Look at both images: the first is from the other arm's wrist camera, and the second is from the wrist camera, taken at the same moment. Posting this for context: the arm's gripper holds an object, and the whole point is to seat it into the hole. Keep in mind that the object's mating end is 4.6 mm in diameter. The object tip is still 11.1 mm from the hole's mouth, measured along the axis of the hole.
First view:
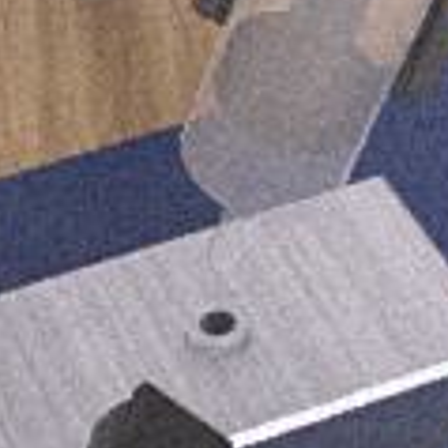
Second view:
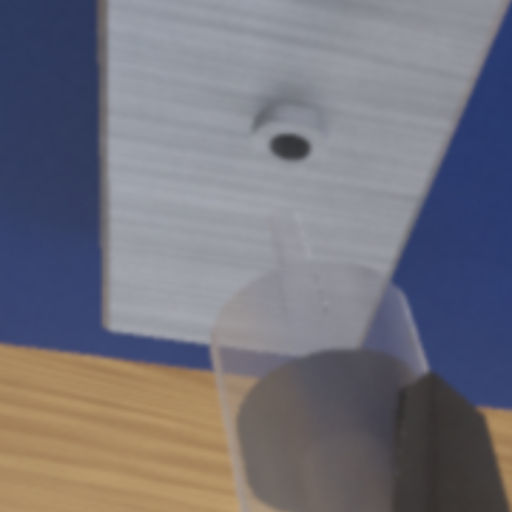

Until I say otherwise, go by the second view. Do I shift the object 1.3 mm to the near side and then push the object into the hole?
No. That move goes the wrong way. Swing the object's tail end 12.7° left and 15.8° to the far side, pivoting on its tip. Move the object 1.3 mm to the far side. Then slide it straight in.
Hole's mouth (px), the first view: [217, 323]
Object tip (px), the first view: [220, 257]
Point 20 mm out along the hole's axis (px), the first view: [208, 210]
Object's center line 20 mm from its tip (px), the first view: [266, 151]
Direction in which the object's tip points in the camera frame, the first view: [-0.38, 0.65, 0.66]
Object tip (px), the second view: [282, 220]
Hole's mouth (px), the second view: [290, 147]
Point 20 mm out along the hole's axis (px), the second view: [278, 293]
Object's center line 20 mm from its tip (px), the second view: [315, 348]
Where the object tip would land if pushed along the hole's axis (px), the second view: [289, 140]
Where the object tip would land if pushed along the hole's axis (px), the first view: [225, 319]

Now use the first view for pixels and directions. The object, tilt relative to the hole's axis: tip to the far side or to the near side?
Far side

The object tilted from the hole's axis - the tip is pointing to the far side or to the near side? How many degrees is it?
5.6° to the far side

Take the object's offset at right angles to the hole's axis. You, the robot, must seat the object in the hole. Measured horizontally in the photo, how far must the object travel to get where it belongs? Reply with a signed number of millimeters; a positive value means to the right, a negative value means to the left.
-1.1 mm
